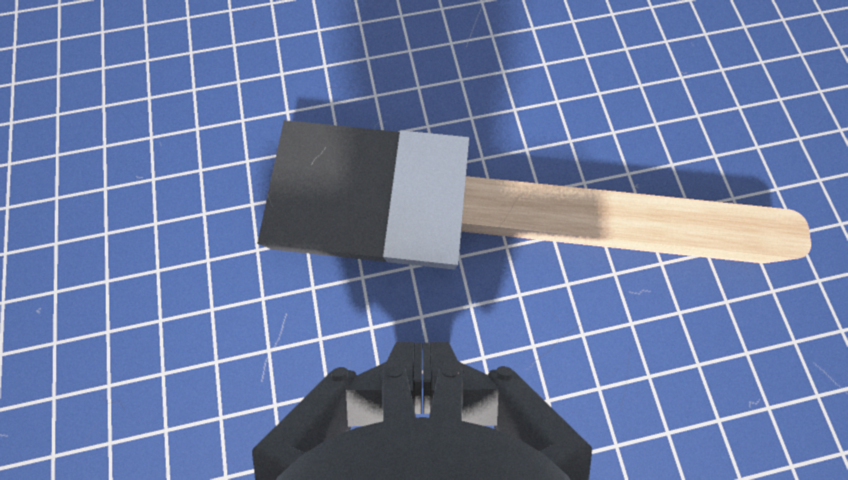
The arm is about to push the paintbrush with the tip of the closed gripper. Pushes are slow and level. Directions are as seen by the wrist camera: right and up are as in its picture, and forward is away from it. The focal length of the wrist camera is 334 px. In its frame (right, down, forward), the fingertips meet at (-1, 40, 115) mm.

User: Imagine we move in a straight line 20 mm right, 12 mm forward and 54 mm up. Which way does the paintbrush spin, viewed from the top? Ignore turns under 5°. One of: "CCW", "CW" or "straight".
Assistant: straight
